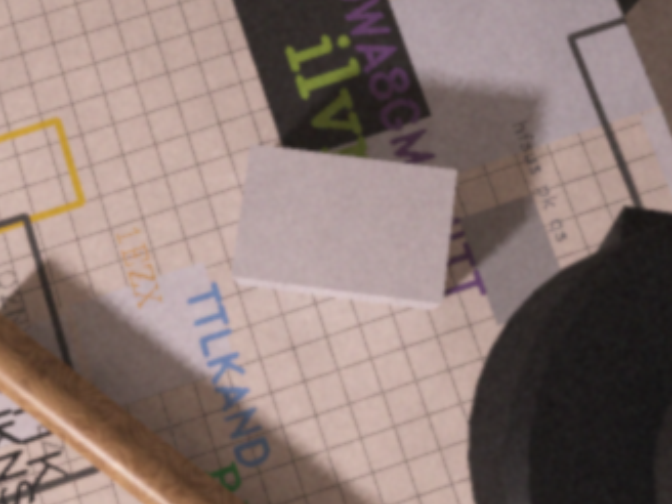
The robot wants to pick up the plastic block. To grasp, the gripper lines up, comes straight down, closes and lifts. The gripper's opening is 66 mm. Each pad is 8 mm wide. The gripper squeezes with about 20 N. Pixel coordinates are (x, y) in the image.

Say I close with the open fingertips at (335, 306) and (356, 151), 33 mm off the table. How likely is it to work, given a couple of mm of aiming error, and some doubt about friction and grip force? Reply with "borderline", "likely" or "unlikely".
borderline
